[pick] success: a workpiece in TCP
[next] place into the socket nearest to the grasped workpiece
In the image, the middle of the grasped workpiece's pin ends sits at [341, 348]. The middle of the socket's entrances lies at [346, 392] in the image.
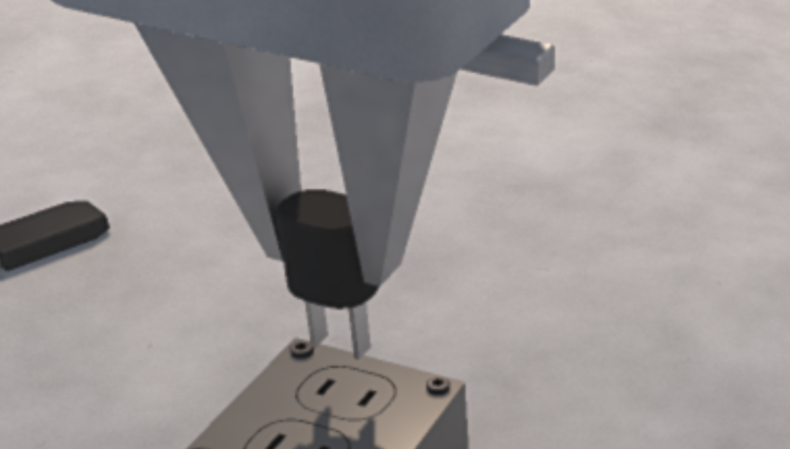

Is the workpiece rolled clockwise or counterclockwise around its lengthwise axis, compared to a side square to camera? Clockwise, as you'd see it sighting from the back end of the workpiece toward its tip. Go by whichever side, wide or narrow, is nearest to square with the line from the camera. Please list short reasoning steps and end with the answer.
Across its tip, its midline runs from [317, 341] to [365, 354]
Square to the camera, that would run from [313, 350] to [368, 345]
So it's rolled about 34° clockwise
Answer: clockwise
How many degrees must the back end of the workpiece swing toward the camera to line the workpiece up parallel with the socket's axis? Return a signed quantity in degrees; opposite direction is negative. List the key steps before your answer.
Tip at [341, 348]
30 mm back along its center line: [329, 251]
If it were straight, that would be at [326, 251]
The difference has a component of 0.1 px away from the camera
At about 2.14 px/mm, that's 0.1 / 2.14 = 0.0 mm
Its back end leans asin(0.0 / 30) = 0° that way
Answer: 0
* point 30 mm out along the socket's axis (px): [332, 301]
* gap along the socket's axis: 14.6 mm
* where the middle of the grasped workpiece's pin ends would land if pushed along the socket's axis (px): [347, 390]
